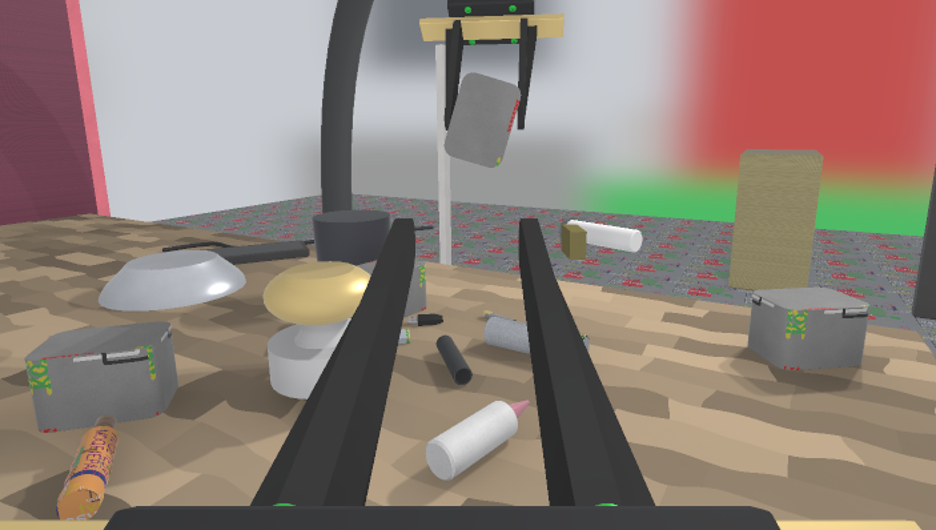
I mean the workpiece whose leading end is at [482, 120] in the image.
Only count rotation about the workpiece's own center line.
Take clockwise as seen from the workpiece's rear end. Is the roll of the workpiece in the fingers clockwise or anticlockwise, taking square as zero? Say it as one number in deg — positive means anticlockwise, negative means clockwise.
17
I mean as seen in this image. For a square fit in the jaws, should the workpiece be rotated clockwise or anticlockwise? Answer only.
Anticlockwise
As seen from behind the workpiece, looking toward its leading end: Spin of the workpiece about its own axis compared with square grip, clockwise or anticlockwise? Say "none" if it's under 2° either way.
Anticlockwise
